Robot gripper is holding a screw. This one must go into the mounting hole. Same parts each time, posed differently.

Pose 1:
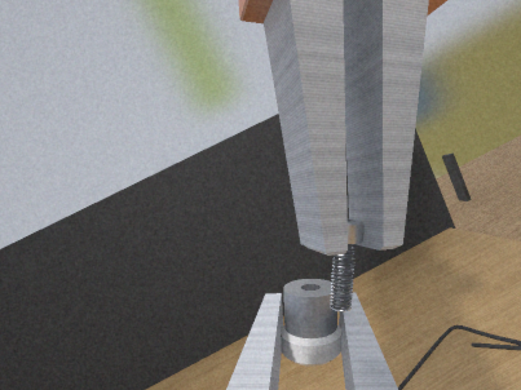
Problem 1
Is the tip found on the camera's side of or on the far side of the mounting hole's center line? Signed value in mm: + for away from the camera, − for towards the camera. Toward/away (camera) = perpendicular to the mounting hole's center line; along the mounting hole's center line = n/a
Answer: -23
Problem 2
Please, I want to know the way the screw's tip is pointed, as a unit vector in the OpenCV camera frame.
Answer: [-0.04, 0.98, 0.19]

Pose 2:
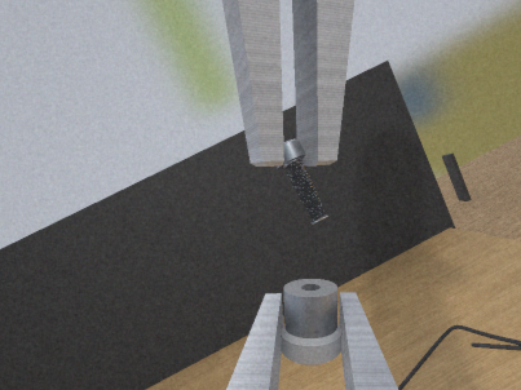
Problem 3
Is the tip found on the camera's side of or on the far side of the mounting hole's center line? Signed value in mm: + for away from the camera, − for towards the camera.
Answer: -10
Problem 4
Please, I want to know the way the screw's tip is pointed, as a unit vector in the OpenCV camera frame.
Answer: [0.44, 0.90, 0.05]

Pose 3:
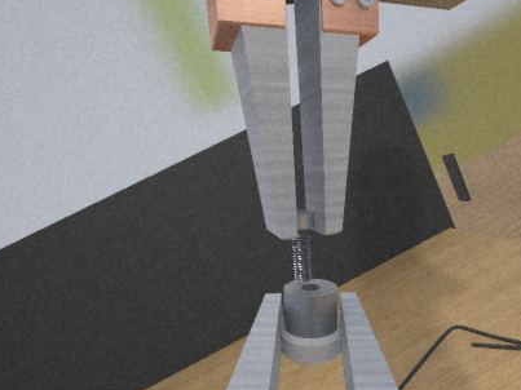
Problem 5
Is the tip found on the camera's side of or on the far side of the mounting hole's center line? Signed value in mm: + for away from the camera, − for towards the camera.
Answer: 3
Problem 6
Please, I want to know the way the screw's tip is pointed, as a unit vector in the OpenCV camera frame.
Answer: [0.05, 0.97, 0.22]

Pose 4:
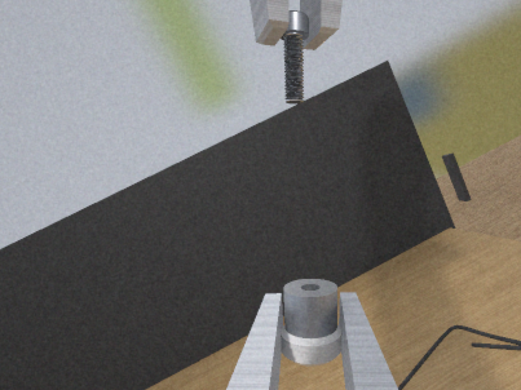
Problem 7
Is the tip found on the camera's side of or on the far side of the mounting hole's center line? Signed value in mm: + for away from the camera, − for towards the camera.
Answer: 4
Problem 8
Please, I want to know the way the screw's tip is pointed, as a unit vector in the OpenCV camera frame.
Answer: [0.01, 0.98, 0.21]

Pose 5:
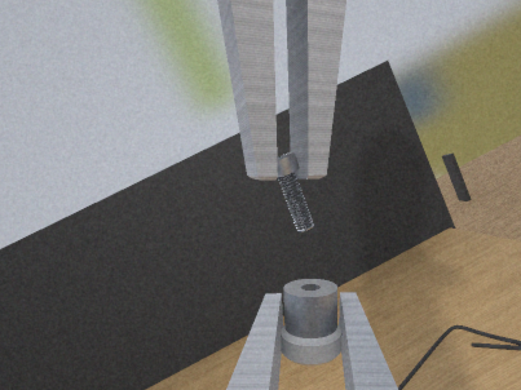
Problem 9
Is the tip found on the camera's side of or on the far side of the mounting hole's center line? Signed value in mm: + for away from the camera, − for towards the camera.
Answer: -1
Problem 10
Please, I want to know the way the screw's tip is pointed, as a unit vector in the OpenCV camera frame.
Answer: [0.33, 0.89, 0.30]

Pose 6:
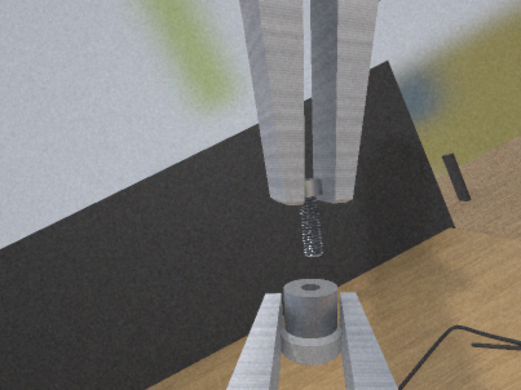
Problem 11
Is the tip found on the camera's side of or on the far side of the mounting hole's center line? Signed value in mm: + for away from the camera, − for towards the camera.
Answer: -4
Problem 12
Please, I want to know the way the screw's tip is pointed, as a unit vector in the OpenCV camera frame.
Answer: [0.11, 0.98, 0.18]

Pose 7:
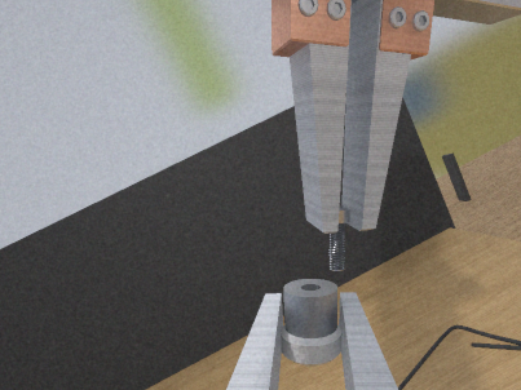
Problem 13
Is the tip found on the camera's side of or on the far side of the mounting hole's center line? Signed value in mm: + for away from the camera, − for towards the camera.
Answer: 17
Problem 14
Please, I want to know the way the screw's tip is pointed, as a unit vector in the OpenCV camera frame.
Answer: [0.01, 0.98, 0.21]

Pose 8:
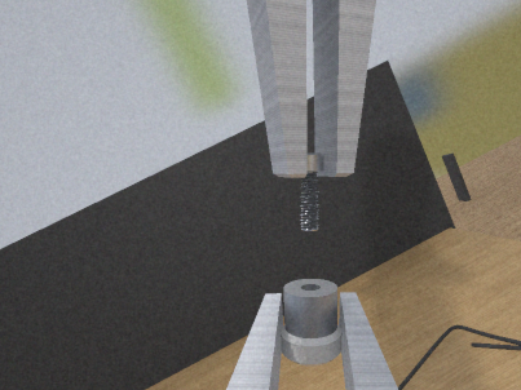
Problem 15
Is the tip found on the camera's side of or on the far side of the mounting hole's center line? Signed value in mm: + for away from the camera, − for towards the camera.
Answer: 0
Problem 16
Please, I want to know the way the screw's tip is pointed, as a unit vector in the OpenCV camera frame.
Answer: [0.01, 0.98, 0.21]
